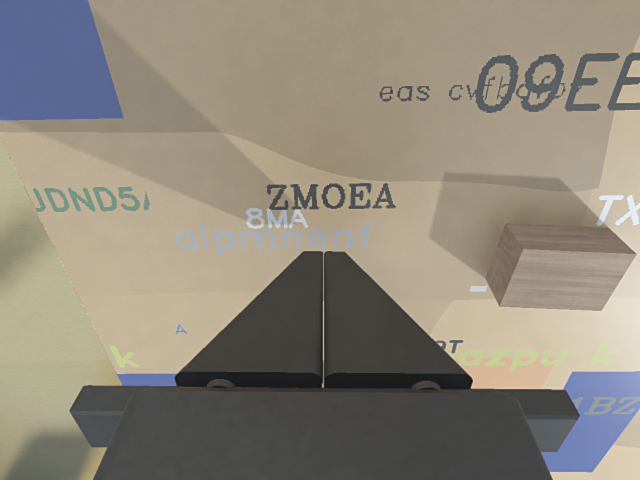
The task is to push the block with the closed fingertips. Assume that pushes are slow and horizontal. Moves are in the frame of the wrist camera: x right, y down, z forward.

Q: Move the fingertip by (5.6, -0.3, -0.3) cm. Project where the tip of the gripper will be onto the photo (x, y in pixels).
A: (526, 249)

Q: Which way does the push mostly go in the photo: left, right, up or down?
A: right

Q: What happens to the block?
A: It slides, and turns clockwise by about 15° (seen from above).
